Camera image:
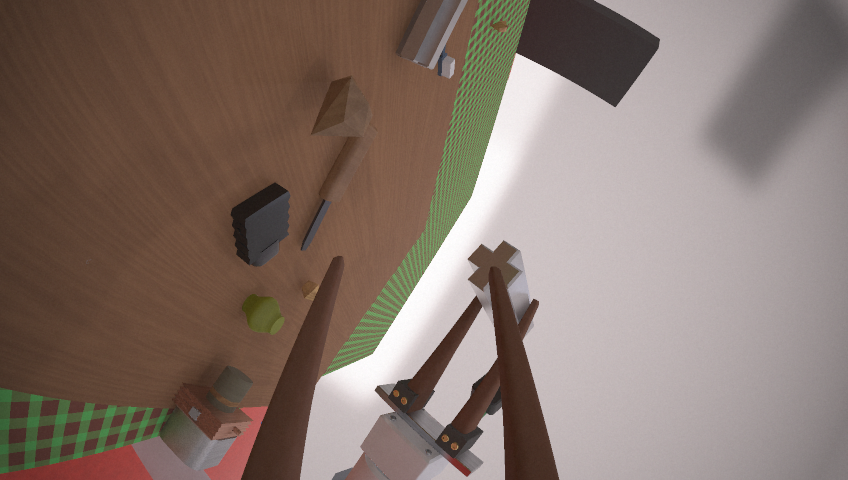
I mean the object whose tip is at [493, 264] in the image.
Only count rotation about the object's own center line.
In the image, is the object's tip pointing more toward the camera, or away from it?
Toward

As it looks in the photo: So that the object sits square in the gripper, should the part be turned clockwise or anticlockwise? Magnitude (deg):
5° anticlockwise

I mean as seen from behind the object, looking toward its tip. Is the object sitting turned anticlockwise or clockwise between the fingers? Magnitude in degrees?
5° anticlockwise
